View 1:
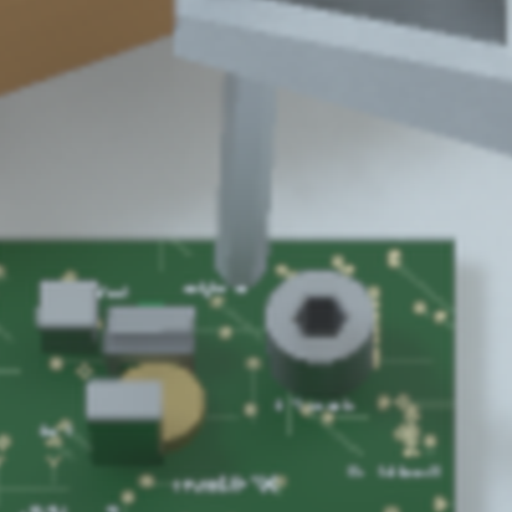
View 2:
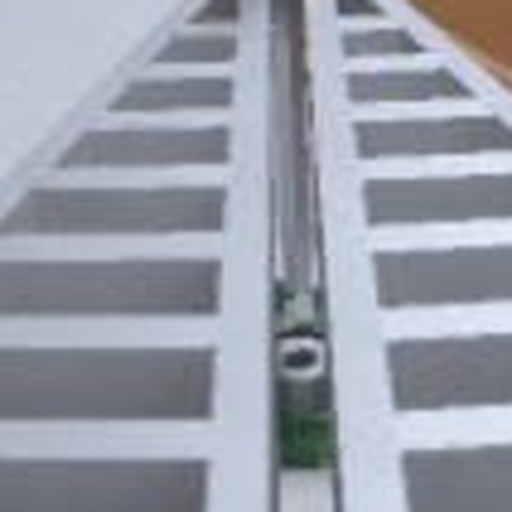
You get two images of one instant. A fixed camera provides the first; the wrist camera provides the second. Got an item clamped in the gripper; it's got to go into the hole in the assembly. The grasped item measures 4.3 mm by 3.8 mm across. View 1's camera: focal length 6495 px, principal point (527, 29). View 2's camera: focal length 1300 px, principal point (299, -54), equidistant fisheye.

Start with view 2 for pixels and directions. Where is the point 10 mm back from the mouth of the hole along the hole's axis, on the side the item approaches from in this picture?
(297, 294)
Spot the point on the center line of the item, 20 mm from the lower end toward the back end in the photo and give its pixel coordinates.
(292, 155)
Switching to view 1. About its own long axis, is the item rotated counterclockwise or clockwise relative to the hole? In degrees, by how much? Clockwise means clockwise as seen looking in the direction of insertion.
Unclear from this view: probably between 14° clockwise and 14° counterclockwise. A closer look or another angle would help.
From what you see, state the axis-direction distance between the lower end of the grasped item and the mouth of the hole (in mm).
7.0
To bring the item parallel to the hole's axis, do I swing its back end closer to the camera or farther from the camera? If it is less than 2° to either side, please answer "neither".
neither
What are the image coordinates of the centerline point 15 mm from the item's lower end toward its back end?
(246, 166)
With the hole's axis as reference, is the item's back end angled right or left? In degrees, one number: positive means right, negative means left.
3
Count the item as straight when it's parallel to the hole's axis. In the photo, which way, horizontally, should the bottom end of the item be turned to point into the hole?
Right
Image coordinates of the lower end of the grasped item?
(240, 268)
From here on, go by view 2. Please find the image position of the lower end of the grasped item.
(297, 286)
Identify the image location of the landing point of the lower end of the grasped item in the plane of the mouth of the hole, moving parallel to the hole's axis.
(299, 329)
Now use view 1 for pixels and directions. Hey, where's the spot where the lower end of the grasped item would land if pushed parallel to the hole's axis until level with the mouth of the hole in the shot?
(243, 314)
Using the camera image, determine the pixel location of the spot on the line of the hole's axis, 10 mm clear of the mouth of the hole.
(317, 249)
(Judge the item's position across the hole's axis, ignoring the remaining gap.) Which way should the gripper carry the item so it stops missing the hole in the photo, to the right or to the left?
It should carry it to the right.
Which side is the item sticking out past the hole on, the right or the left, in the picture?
left
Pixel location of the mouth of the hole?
(320, 315)
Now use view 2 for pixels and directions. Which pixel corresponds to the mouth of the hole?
(299, 358)
